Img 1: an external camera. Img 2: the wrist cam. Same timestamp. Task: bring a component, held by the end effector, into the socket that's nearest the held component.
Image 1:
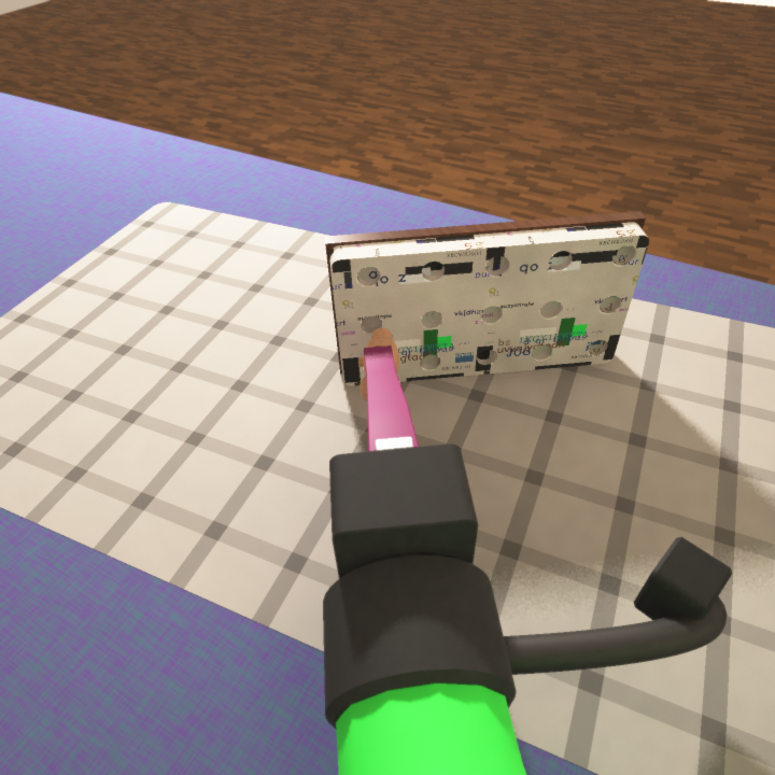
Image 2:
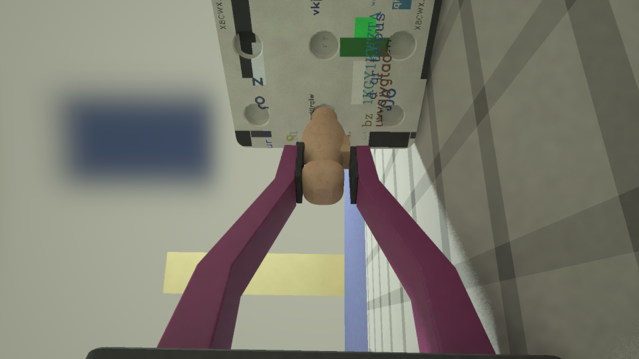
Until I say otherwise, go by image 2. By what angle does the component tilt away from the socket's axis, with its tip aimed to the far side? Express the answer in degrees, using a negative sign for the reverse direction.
-6
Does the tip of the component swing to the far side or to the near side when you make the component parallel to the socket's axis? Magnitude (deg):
6° to the far side
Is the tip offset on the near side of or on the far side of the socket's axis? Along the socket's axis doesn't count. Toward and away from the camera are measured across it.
near side
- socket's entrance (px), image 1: (371, 325)
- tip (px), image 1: (381, 335)
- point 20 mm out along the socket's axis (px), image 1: (374, 347)
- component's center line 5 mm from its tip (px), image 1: (381, 340)
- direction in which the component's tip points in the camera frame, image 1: [0.01, -0.71, 0.71]
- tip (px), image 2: (324, 116)
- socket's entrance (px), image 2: (323, 115)
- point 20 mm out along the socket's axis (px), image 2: (323, 137)
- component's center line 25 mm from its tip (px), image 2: (323, 150)
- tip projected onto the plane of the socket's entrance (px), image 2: (324, 106)
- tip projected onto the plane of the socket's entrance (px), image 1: (380, 325)
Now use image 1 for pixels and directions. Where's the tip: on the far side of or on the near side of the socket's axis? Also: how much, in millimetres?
1 mm to the far side
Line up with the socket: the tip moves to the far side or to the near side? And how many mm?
1 mm to the near side
